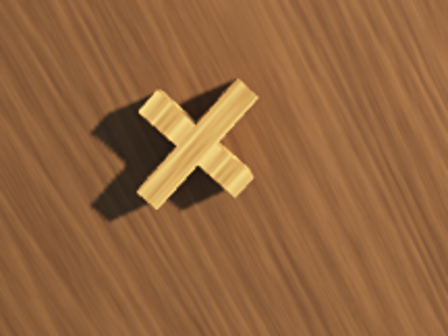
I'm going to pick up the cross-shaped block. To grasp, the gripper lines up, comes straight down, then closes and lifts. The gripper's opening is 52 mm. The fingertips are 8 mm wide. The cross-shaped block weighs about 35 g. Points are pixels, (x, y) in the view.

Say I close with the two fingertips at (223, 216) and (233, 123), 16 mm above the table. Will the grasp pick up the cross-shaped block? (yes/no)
no
